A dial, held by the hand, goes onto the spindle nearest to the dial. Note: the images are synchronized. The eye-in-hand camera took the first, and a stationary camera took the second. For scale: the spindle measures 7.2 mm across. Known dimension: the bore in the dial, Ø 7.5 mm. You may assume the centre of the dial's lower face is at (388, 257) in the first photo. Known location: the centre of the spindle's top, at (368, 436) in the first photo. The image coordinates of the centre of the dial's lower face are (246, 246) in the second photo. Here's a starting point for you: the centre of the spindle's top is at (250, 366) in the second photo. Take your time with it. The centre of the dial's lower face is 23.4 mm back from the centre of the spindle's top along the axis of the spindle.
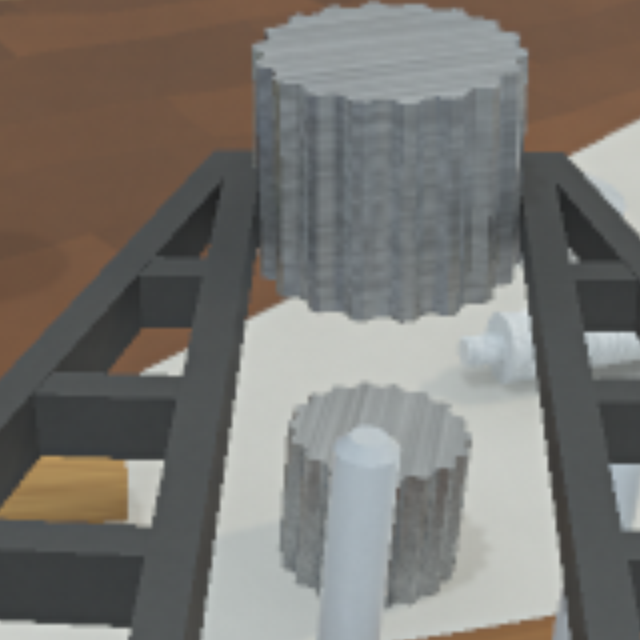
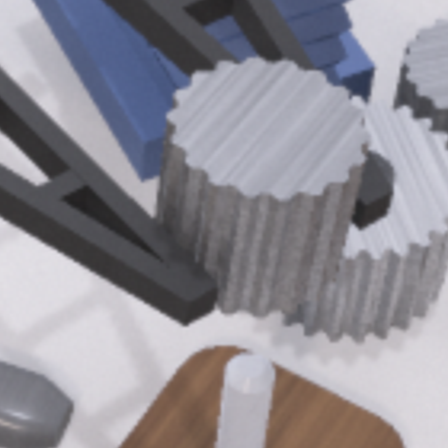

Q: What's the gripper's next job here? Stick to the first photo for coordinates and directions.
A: Swing the dial's back end 5° to the right, pivoting on its bottom. Shift the dial 3.8 mm away from the viewer. Then slide it straight on.
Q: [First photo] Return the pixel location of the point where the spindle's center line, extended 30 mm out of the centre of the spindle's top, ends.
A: (394, 180)
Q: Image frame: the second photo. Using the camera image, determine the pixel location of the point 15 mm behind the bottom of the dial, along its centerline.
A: (261, 166)
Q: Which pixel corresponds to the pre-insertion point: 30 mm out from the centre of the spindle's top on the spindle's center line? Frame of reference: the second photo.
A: (269, 232)
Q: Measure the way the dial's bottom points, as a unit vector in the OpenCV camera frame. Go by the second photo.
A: [-0.06, 0.59, 0.81]
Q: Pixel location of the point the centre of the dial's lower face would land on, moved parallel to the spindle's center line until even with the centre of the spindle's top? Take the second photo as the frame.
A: (233, 349)
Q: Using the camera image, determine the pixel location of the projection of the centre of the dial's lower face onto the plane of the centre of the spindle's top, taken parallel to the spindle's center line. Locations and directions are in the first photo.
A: (368, 455)
